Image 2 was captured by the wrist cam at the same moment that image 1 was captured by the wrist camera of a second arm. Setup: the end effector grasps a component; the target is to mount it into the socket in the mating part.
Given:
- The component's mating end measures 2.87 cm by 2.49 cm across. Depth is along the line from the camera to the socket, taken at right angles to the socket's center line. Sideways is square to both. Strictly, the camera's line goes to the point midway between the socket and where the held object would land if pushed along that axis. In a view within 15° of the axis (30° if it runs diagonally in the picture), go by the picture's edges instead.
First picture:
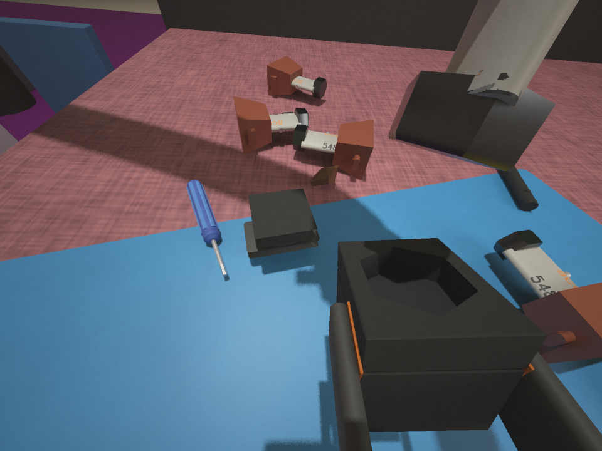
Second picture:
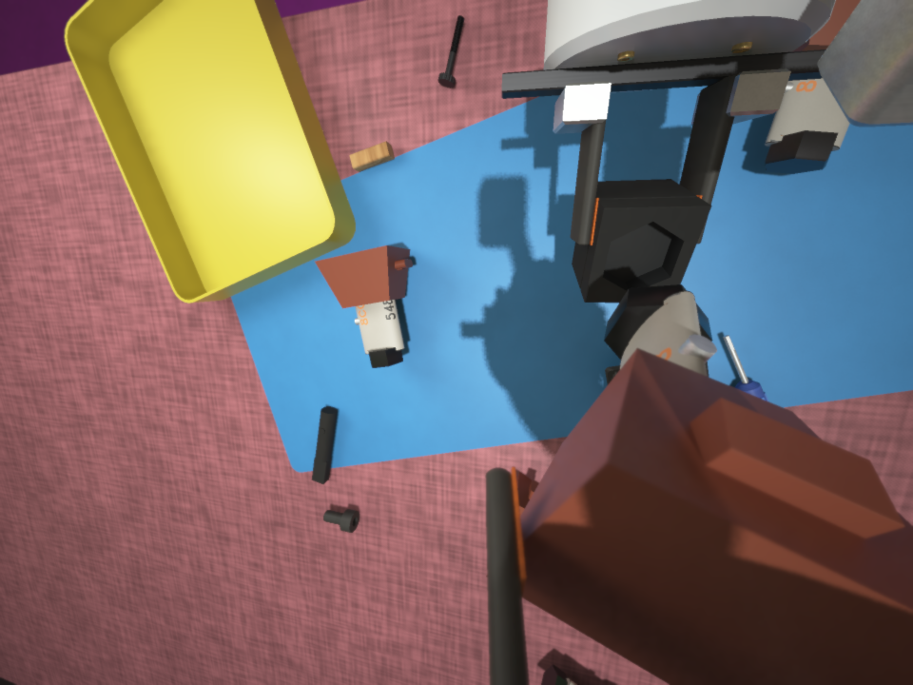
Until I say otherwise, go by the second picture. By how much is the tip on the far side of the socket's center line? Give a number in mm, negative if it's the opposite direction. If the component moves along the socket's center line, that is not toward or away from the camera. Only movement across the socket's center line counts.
+2
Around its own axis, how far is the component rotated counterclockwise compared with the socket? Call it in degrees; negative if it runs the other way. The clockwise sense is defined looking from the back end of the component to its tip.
-14
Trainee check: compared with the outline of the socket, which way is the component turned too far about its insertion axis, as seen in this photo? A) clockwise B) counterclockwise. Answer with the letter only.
A
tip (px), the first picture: (439, 152)
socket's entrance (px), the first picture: (412, 273)
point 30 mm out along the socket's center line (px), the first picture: (434, 167)
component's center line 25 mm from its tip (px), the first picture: (504, 25)
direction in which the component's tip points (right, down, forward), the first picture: [-0.26, 0.87, 0.42]
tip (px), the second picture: (654, 317)
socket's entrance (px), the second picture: (641, 259)
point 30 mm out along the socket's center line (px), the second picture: (669, 299)
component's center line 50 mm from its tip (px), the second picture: (653, 434)
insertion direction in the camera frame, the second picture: [0.12, -0.62, 0.77]
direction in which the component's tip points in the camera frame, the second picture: [0.41, -0.59, 0.69]
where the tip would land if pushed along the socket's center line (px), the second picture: (627, 273)
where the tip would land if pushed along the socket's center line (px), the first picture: (416, 261)
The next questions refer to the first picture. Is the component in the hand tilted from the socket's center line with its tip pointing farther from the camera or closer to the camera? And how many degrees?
closer, 9 degrees
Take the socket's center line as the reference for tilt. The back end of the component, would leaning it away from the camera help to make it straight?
No
